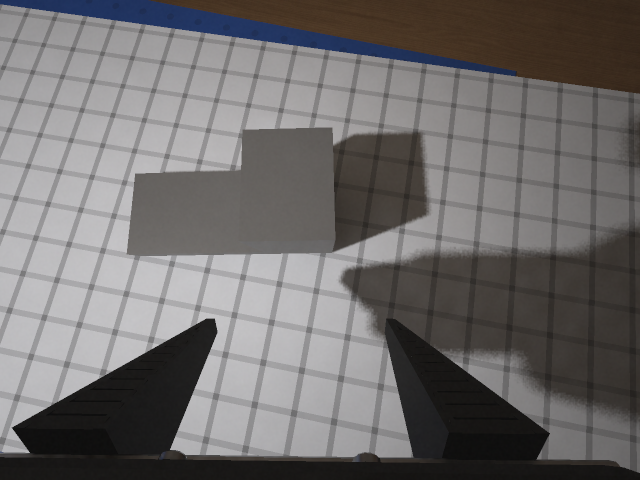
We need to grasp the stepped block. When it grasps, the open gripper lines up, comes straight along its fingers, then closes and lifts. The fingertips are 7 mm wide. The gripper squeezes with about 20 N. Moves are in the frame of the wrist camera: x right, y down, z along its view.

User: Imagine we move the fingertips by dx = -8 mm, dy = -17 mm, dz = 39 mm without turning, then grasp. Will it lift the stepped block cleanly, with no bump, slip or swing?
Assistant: No.

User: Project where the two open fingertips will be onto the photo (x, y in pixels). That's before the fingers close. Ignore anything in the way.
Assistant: (230, 270) and (351, 269)

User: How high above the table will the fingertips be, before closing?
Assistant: 20 mm

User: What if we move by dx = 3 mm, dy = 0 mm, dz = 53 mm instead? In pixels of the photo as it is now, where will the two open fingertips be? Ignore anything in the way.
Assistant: (257, 295) and (366, 295)

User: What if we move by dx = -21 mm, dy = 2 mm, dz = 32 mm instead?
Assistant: (202, 307) and (328, 307)

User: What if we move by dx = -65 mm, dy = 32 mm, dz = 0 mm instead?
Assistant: (51, 406) and (218, 408)
